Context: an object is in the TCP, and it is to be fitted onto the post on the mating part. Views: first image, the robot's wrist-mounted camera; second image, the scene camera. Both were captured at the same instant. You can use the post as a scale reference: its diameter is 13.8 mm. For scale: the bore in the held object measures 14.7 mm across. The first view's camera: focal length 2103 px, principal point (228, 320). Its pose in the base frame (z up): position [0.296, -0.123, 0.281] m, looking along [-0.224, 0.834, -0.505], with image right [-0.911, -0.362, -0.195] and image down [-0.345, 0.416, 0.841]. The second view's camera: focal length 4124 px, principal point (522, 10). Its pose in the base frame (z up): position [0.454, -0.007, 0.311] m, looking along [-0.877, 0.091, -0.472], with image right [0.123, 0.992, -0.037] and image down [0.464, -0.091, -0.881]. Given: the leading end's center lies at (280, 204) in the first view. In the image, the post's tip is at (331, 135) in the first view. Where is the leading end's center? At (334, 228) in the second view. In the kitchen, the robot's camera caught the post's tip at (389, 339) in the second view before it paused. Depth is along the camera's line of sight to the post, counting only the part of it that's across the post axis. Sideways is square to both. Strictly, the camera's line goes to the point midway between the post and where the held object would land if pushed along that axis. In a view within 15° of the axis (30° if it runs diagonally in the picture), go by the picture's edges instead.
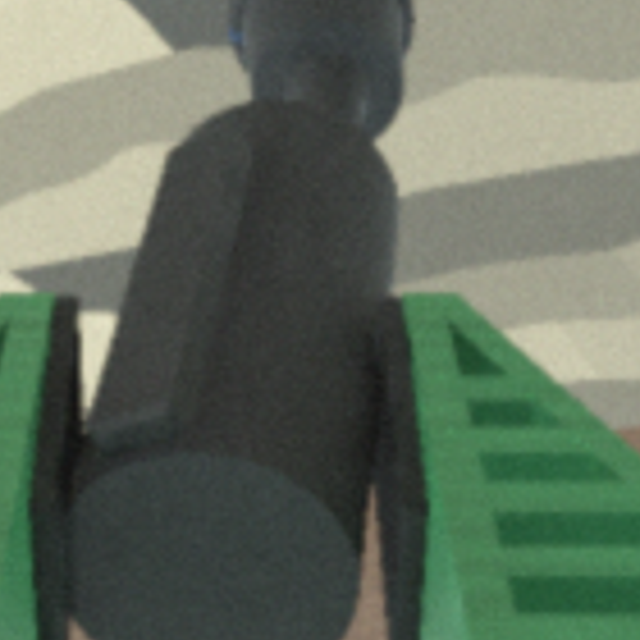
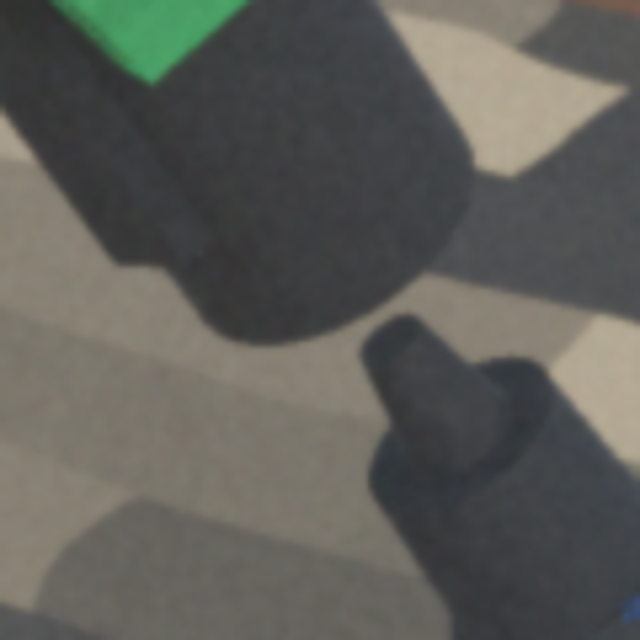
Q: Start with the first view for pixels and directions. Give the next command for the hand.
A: Swing the object's tail end 7 degrees to the right, pivoting on its leading end. Shift the object 4.2 mm to the right. Then guide it straight on.
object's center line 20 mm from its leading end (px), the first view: (250, 354)
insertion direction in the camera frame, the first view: [0.00, -0.54, 0.84]
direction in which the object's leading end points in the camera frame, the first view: [0.12, -0.54, 0.83]
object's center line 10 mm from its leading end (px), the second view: (246, 101)
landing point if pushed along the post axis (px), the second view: (428, 355)
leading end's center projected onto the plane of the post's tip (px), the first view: (278, 140)
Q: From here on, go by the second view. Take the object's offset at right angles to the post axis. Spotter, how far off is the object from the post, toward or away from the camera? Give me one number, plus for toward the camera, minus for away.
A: +4.0 mm
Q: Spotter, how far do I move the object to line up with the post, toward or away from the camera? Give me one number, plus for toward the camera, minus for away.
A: -4.0 mm
